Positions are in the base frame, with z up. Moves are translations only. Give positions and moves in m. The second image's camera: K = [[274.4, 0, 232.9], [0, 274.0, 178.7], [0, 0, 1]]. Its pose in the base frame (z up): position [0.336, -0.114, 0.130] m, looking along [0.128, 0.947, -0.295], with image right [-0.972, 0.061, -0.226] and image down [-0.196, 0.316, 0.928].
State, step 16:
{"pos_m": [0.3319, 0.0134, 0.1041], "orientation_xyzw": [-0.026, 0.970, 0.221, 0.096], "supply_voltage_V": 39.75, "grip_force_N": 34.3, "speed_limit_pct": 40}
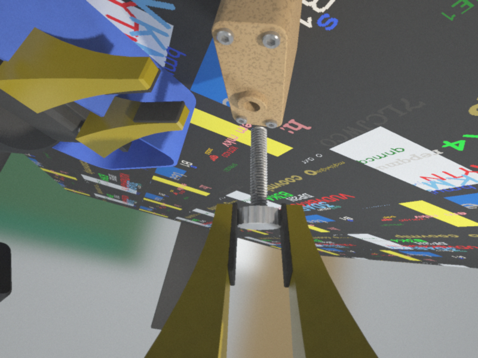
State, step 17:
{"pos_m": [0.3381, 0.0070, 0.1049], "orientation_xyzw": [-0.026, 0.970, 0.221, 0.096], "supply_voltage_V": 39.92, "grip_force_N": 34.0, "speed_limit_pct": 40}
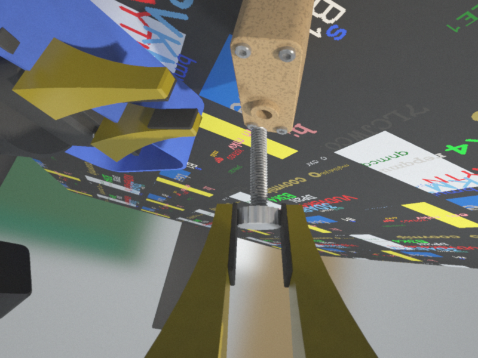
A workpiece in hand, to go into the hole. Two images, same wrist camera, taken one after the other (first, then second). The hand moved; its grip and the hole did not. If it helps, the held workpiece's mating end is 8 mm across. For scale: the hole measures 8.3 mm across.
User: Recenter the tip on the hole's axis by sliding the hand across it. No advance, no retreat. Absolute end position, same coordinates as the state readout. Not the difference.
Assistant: [0.3374, 0.0082, 0.1049]
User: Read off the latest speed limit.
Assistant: 40%
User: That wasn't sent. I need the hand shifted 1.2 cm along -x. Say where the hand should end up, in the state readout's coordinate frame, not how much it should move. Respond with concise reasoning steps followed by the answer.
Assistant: Now at [0.3381, 0.0070, 0.1049]
Move by [-0.0120, 0.0000, 0.0000]
x: 0.3381 - 0.0120 = 0.3261
y: 0.0070 + 0.0000 = 0.0070
z: 0.1049 + 0.0000 = 0.1049
Answer: [0.3261, 0.0070, 0.1049]
